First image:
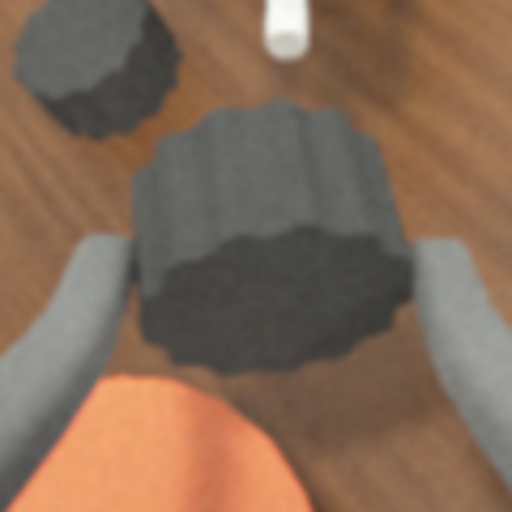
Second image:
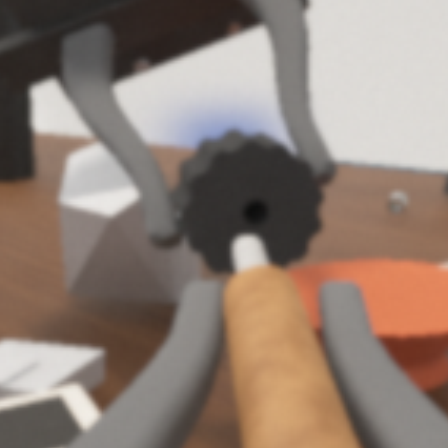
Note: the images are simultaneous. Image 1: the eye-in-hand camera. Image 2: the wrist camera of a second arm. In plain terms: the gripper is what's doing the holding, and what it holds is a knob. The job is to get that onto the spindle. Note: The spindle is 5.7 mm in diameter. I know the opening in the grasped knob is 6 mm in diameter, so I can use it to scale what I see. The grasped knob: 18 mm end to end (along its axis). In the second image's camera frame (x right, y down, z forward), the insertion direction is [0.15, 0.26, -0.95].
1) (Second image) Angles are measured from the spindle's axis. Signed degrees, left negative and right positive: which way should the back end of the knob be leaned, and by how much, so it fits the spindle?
+9°
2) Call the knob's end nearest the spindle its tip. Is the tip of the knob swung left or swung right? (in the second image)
It's swung right.
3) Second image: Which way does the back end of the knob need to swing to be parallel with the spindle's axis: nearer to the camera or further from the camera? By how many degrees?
1 deg nearer
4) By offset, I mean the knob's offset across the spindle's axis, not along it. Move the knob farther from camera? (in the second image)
No
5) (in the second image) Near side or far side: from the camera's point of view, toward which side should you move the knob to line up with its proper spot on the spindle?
Near side
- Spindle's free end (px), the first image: [286, 43]
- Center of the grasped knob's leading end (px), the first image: [258, 186]
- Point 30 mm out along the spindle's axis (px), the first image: [286, 214]
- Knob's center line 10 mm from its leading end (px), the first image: [269, 251]
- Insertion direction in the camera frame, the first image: [-0.01, -0.73, 0.69]
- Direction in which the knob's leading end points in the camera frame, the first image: [-0.16, -0.72, 0.67]
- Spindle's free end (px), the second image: [247, 249]
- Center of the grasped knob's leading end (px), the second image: [255, 212]
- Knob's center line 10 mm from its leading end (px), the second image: [245, 202]
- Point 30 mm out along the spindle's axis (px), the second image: [235, 202]
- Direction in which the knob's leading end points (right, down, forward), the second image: [0.29, 0.20, -0.94]
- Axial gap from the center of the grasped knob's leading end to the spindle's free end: 24.2 mm
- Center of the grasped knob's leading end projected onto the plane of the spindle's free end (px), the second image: [268, 252]
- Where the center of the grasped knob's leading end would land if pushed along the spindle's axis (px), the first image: [262, 53]
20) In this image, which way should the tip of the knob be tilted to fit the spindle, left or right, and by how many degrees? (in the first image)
Right, 9 degrees
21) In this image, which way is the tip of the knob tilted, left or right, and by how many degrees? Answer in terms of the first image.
Left, 9 degrees
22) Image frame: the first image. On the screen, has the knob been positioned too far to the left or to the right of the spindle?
It has been positioned too far to the left.
